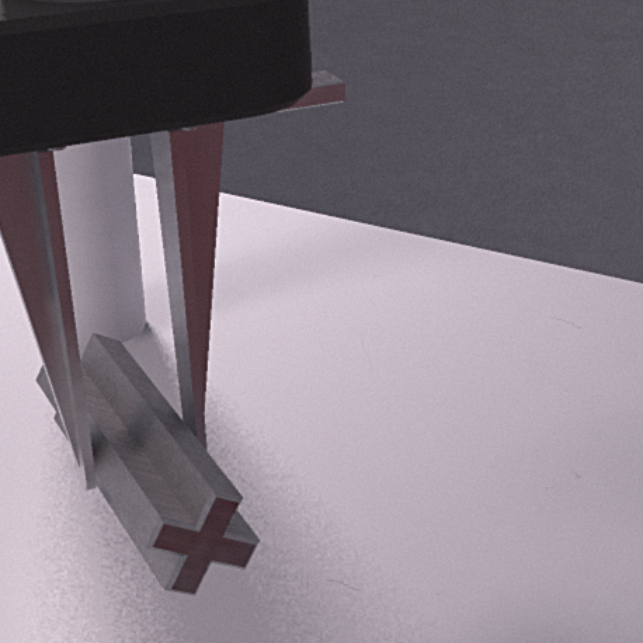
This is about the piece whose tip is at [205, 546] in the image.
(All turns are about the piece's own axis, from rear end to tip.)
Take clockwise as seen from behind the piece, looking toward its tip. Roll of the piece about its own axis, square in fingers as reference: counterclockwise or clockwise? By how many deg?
31° counterclockwise
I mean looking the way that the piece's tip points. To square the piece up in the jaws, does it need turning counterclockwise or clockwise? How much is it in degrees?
31° clockwise
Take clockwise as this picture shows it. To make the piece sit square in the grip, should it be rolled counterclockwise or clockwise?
Counterclockwise
